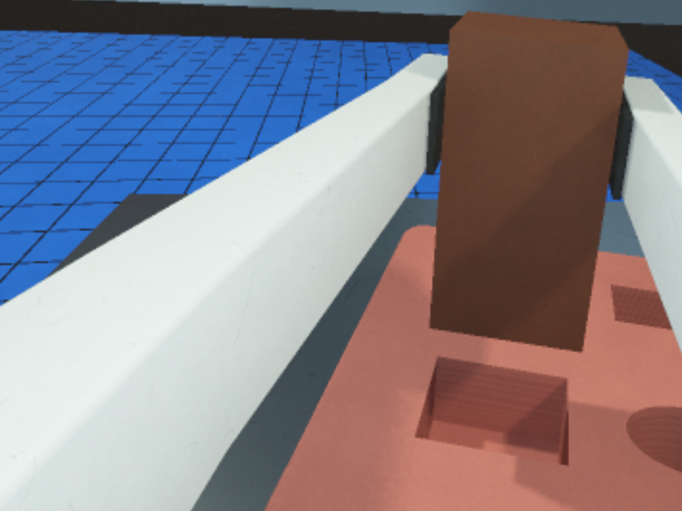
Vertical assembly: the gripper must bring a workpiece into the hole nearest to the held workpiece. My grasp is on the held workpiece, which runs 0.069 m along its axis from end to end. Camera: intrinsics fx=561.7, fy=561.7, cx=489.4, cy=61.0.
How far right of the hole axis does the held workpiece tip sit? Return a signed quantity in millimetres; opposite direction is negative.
0
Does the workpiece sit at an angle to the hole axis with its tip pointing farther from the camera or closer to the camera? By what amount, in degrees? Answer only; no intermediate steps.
0 degrees
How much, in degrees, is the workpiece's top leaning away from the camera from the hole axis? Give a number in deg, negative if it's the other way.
0
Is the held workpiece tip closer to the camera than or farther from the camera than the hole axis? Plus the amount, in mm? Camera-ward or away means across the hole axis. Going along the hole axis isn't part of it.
closer, 1 mm
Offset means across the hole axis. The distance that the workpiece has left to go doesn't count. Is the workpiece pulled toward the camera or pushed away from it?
pulled
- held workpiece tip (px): x=509, y=305
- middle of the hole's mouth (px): x=496, y=405
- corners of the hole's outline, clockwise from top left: x=437, y=356, x=567, y=378, x=568, y=465, x=414, y=437
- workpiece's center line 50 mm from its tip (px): x=530, y=111
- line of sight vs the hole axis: 44 degrees
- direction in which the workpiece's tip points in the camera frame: [-0.09, 0.96, 0.26]
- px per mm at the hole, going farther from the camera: 3.3
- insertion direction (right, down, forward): [-0.09, 0.96, 0.26]
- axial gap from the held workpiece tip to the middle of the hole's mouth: 31 mm
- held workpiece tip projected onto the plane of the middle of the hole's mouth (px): x=497, y=408
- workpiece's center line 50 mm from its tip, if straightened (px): x=530, y=111
